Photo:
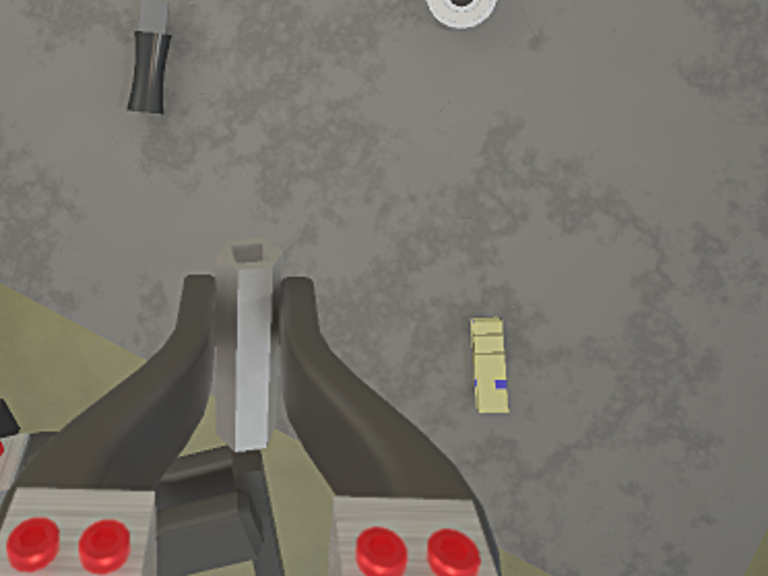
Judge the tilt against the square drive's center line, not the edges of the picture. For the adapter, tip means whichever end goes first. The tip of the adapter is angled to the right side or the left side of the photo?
It is angled to the left side.
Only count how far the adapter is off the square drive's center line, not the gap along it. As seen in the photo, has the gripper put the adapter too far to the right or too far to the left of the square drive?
It has put it too far to the right.
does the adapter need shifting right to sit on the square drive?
no
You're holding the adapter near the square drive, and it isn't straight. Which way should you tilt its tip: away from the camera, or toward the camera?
away
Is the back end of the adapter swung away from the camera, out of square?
Yes
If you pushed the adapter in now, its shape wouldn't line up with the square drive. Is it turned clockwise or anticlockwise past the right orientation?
It's turned anticlockwise past it.
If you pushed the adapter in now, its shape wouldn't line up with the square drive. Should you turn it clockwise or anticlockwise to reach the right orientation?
Turn it clockwise.
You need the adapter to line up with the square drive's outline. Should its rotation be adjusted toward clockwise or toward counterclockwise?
It should be adjusted toward clockwise.
